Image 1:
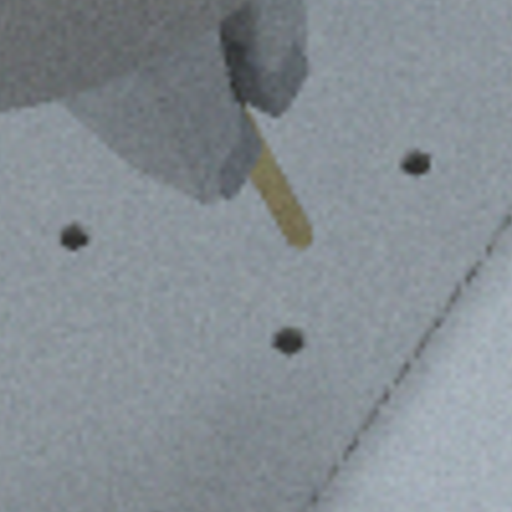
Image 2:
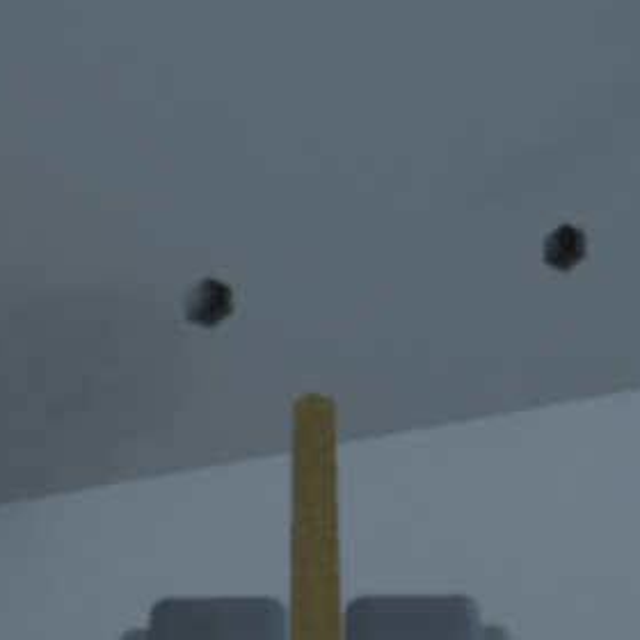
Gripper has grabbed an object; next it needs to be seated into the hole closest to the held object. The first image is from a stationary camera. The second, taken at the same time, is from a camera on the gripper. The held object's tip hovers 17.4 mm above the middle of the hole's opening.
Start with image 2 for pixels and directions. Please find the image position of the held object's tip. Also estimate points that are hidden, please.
(313, 411)
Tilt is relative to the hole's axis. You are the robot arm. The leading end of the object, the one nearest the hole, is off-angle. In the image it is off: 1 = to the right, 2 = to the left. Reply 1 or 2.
1
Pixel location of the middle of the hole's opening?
(209, 303)
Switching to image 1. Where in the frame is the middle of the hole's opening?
(289, 340)
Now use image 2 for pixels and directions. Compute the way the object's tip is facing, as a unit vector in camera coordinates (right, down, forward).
[-0.01, -0.26, 0.97]
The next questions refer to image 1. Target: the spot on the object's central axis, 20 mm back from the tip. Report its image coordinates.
(263, 169)
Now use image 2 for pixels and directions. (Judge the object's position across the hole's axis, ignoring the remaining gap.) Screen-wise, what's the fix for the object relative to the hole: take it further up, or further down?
Take it further up on the screen.
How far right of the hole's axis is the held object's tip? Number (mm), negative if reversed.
+1.9
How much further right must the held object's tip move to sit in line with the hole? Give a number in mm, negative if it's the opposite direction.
-1.9
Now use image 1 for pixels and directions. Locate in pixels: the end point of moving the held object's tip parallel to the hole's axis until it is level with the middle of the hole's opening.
(306, 331)
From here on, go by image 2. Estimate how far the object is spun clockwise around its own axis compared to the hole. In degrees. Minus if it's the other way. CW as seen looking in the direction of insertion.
+1
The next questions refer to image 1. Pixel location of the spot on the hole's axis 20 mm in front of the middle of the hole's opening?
(282, 231)
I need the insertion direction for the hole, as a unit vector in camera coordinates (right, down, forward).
[0.06, 0.47, 0.88]
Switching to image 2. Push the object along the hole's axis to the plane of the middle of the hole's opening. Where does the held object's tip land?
(235, 313)
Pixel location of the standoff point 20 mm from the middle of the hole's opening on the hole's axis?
(297, 419)
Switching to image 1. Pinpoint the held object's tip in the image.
(301, 237)
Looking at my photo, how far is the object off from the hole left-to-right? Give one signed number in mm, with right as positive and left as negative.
+1.9 mm
